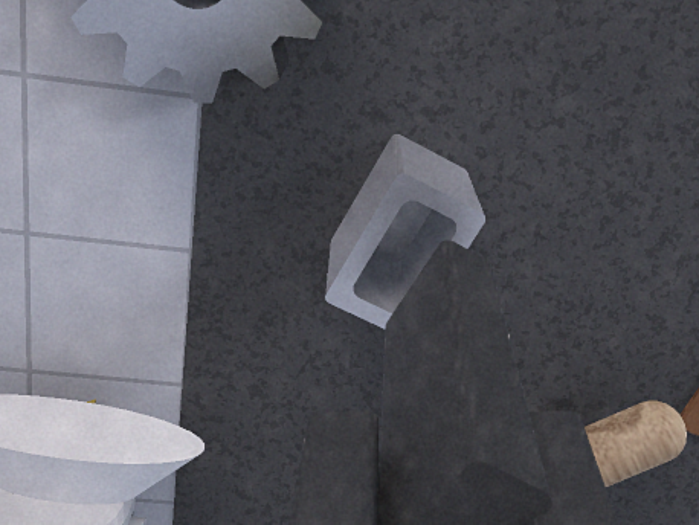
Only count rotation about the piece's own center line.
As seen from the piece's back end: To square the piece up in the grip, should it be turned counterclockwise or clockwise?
counterclockwise
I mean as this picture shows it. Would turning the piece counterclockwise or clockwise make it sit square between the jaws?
counterclockwise
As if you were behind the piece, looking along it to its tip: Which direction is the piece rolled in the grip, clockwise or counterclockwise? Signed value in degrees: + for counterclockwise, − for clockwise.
-31
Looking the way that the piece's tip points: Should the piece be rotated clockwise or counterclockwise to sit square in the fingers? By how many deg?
counterclockwise, 31°
